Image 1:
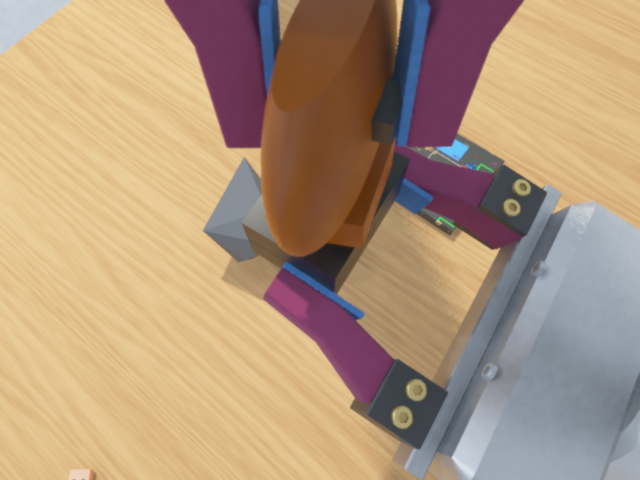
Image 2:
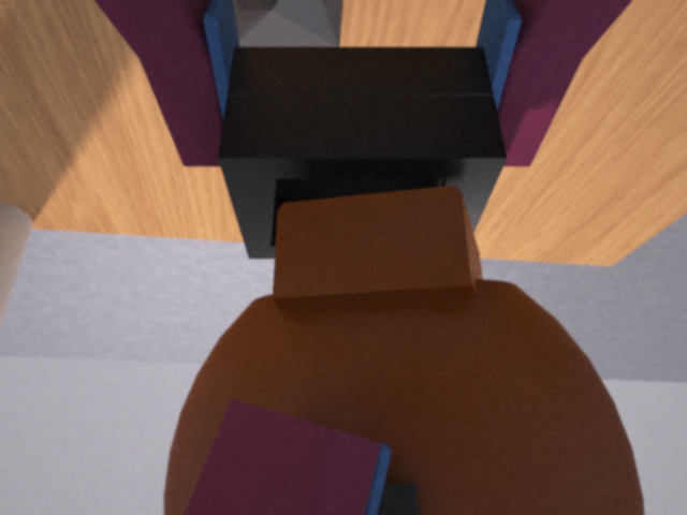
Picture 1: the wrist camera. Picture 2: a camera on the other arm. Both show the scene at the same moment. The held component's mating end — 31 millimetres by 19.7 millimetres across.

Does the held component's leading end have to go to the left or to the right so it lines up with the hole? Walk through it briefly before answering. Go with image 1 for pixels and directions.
Tip at [341, 197], hole at [327, 190]
Gap along the axis ≈ 5.4 mm
Pushed straight in, it lands at [340, 206]
Its miss has a component of 13.5 px to the right
Scale that way ≈ 3.65 px/mm
Offset = 13.5 / 3.65 = 3.7 mm
=> Left
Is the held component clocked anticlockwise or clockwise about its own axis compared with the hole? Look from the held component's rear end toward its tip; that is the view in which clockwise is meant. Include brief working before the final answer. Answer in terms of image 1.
Across its tip, its midline runs from [307, 188] to [375, 207]
Matched to the hole, that would run from [311, 182] to [372, 213]
So it's rolled about 12° anticlockwise
=> Anticlockwise
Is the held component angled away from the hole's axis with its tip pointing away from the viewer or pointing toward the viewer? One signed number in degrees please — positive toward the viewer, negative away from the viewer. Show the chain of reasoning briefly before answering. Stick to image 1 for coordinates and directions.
If it were straight, the held component would be seen about 26° from end-on
It's seen about 28° from end-on
Its rear end leans 28 - 26 = 2° away from the viewer, so its tip points toward the viewer
=> 2
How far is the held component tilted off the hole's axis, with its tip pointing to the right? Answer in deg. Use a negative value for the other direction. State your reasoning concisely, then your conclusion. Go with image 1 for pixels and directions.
Tip at [341, 197]
50 mm back along its center line: [332, 54]
If it were straight, that would be at [352, 65]
The difference has a component of 20.9 px to the left
At about 6.04 px/mm, that's 20.9 / 6.04 = 3.5 mm
Its rear end leans asin(3.5 / 50) = 4° that way, so its tip points to the right
=> 4
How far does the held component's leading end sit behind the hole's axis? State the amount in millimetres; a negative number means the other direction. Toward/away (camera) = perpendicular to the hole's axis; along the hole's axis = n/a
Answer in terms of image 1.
-4.7
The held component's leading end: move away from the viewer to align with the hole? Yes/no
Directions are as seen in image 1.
Yes
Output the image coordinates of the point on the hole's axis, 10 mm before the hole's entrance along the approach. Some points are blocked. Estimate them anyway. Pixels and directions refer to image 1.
[328, 172]
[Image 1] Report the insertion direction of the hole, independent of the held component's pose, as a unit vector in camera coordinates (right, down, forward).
[0.02, 0.37, 0.93]
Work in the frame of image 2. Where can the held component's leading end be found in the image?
[376, 225]
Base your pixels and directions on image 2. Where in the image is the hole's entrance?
[358, 216]
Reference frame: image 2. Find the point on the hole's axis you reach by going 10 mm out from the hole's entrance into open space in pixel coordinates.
[359, 269]
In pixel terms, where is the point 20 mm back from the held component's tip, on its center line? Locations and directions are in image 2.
[380, 356]
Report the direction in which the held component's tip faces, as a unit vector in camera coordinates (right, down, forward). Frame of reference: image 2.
[0.01, -0.91, 0.42]
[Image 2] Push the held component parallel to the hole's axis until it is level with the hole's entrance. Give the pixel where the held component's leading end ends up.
[374, 196]
